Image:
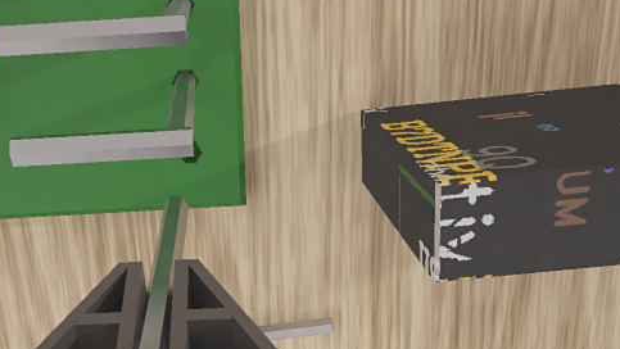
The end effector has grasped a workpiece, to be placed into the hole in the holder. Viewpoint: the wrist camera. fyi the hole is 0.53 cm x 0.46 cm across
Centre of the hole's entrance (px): (189, 153)
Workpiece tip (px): (176, 206)
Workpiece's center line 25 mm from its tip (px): (169, 251)
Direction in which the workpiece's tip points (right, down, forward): [0.02, -0.41, 0.91]
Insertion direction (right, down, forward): [0.00, -0.41, 0.91]
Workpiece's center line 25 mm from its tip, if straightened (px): (172, 250)
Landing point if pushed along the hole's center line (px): (181, 159)
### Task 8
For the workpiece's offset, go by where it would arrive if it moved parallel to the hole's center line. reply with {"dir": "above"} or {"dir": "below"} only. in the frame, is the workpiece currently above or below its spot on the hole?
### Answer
{"dir": "below"}
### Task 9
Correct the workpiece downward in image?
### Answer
No
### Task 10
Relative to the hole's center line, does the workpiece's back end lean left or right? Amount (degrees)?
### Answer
Left, 1 deg
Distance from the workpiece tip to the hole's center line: 2.4 mm
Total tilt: 1 deg
